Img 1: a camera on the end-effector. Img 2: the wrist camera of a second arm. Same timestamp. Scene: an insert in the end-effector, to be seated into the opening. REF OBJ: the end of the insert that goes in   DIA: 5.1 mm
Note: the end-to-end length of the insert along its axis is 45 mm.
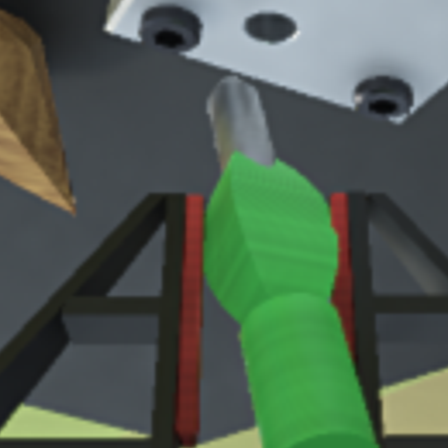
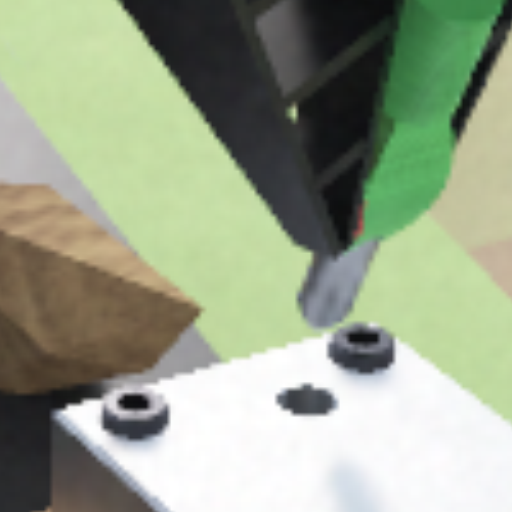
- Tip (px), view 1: [229, 88]
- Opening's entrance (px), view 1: [270, 28]
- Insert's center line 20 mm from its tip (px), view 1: [263, 222]
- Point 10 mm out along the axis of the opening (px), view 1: [263, 112]
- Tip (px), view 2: [317, 318]
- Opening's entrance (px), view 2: [307, 400]
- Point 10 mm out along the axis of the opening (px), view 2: [314, 305]
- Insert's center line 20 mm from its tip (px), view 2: [374, 182]
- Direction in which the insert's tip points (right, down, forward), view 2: [-0.24, 0.49, 0.84]
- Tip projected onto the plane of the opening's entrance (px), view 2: [313, 379]
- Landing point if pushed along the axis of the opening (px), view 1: [235, 35]
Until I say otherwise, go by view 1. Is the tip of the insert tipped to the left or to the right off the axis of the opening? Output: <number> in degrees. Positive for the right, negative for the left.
-12
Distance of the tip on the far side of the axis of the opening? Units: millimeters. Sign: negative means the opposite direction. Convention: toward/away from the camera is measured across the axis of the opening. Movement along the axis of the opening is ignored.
+2
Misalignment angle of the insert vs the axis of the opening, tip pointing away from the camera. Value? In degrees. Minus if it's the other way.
+23
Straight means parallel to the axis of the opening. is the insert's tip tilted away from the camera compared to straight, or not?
yes
